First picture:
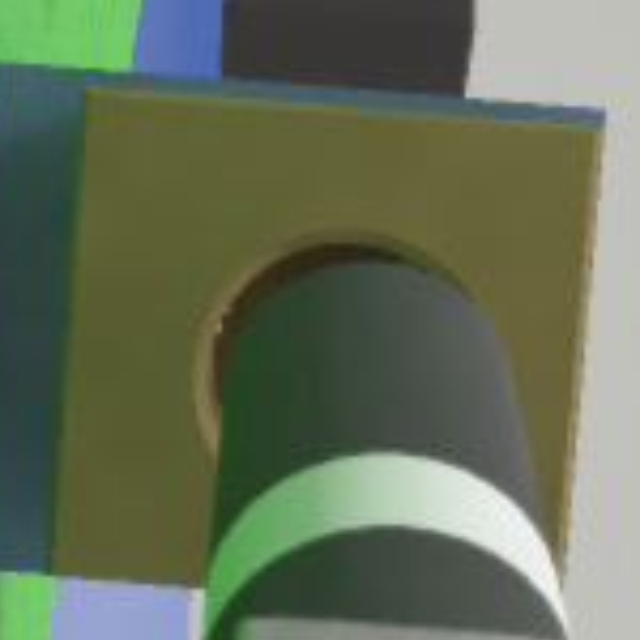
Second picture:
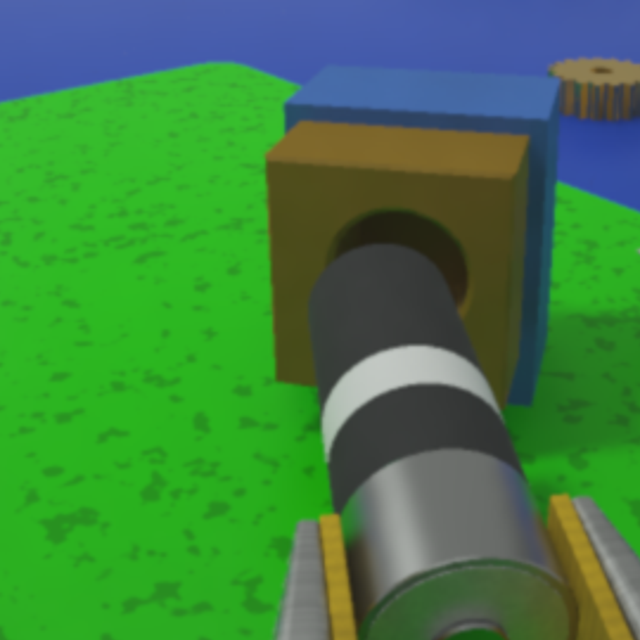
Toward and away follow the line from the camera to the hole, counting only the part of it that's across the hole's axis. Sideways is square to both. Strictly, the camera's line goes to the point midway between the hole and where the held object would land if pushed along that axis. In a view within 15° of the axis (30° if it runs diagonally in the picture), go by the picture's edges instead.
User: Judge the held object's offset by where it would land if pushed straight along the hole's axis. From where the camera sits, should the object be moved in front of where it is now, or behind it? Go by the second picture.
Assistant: behind
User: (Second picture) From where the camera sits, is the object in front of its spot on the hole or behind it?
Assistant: in front
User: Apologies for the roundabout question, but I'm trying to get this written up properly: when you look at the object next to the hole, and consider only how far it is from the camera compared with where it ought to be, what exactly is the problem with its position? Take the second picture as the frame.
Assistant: It's too close to the camera
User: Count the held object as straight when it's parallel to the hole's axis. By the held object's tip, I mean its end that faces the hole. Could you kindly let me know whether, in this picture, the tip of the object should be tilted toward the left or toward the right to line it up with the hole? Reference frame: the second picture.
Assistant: The tip should be tilted toward the right.
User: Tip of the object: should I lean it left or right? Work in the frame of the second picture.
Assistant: Right.
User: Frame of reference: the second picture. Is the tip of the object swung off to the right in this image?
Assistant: No.
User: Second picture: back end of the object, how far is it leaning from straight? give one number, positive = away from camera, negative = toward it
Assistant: -10°
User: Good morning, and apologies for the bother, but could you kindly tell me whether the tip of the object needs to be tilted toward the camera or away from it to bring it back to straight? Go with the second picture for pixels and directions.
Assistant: Toward
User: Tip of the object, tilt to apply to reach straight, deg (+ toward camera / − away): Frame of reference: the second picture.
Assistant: 10°
